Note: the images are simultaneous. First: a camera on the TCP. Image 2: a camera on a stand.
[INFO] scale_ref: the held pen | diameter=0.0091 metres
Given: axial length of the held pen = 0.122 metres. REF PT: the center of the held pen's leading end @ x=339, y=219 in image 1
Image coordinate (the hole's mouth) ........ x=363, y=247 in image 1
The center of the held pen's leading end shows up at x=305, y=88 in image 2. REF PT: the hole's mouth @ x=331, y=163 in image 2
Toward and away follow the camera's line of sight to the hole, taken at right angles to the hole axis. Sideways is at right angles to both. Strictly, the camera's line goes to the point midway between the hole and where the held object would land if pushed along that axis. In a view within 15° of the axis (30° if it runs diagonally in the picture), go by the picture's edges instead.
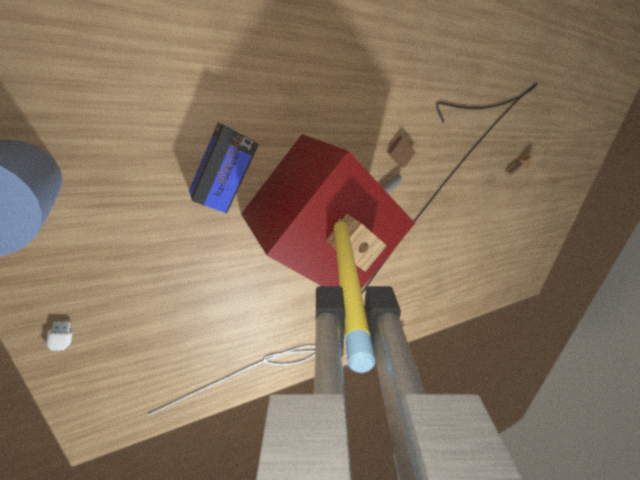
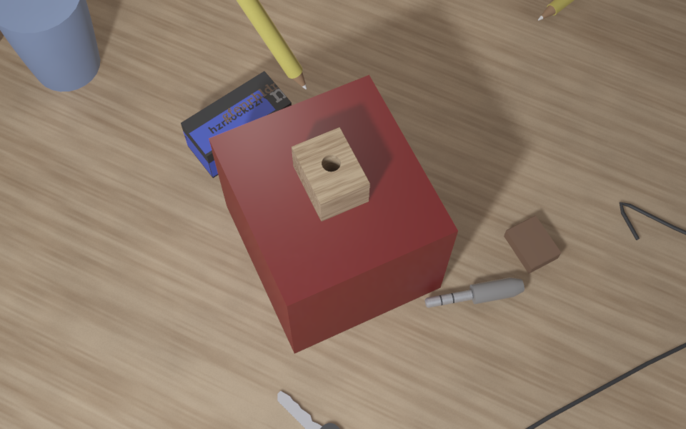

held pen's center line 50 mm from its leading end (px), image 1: x=345, y=255
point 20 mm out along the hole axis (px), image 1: x=378, y=259
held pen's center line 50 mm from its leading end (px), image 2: x=263, y=24
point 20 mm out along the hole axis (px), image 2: x=330, y=144
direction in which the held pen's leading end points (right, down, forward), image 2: [0.39, 0.54, 0.75]
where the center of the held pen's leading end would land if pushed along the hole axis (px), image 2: x=306, y=96
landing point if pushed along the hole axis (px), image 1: x=334, y=215

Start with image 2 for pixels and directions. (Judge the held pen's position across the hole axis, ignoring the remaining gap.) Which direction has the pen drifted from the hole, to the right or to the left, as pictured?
It has drifted to the left.

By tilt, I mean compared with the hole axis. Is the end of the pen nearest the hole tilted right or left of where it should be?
right

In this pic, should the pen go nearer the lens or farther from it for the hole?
Nearer

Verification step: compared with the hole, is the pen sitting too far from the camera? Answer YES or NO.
YES

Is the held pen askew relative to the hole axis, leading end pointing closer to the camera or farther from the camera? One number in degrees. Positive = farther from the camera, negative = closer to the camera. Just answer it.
-12

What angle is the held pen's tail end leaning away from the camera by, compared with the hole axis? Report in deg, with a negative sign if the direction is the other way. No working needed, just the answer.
12

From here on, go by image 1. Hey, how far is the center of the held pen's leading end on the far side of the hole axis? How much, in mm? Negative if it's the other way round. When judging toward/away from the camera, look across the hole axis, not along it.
-43.4

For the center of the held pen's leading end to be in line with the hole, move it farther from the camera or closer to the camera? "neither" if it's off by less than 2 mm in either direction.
farther

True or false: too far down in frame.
False

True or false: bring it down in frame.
True
